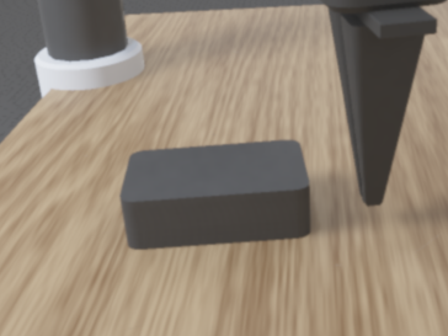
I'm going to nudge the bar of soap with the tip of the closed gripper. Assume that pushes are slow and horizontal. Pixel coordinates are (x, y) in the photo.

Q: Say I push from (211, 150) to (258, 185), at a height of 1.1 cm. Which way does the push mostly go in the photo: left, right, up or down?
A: right

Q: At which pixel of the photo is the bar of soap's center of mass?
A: (216, 191)

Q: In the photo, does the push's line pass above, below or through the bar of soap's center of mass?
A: Above it

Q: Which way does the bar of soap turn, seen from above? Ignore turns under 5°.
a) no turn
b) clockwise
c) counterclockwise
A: b
